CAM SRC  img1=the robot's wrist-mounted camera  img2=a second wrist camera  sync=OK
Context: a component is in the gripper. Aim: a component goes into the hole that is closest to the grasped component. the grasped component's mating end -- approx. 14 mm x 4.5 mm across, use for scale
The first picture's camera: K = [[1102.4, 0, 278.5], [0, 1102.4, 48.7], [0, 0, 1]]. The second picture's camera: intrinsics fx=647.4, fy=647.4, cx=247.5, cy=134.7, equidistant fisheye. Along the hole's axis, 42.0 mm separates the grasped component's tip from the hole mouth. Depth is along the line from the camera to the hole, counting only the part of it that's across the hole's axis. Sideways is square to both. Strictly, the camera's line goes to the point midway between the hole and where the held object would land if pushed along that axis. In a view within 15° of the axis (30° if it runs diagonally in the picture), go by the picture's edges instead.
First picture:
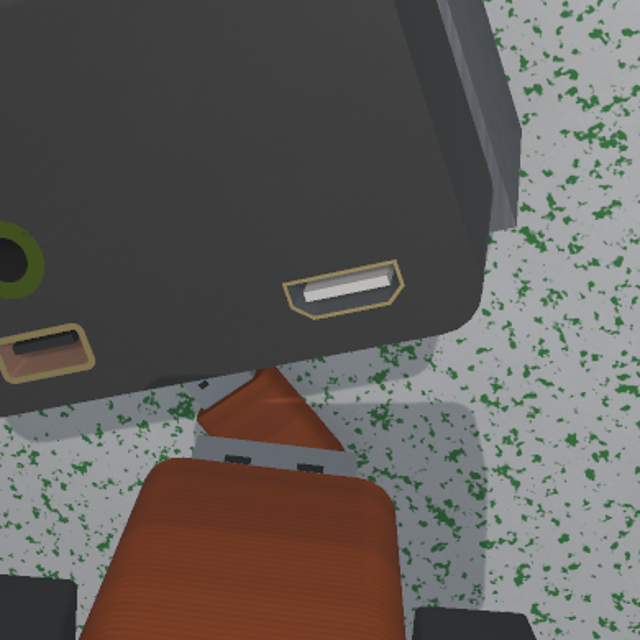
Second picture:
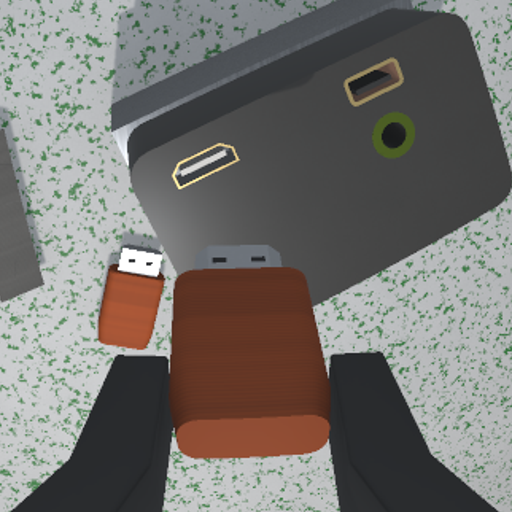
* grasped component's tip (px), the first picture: (275, 467)
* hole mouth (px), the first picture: (345, 291)
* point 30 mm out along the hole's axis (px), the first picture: (294, 431)
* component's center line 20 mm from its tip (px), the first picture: (255, 593)
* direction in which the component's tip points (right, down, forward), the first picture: [0.07, -0.07, 1.00]
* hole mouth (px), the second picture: (204, 163)
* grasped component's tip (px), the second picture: (237, 255)
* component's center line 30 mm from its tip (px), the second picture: (249, 388)
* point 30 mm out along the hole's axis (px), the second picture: (227, 206)
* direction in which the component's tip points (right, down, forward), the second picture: [-0.06, -0.42, 0.90]
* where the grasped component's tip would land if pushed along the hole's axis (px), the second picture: (202, 183)
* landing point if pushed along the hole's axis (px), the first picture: (352, 259)
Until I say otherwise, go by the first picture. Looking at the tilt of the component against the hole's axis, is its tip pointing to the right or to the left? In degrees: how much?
left, 5°
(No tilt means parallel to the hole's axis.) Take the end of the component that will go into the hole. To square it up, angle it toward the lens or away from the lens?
Toward the lens
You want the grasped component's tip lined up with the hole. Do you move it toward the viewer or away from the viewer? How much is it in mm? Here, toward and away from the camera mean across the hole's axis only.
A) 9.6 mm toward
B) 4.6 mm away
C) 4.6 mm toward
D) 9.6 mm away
B
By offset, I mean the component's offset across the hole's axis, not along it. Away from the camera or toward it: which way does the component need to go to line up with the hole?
away
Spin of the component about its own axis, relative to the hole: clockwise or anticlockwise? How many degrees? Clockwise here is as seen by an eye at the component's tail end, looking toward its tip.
clockwise, 22°
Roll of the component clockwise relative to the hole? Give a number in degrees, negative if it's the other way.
22
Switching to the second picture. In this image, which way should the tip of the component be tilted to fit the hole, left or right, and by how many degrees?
Left, 12 degrees
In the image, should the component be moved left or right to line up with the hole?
Right
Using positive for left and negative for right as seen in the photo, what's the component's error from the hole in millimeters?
+2.3 mm
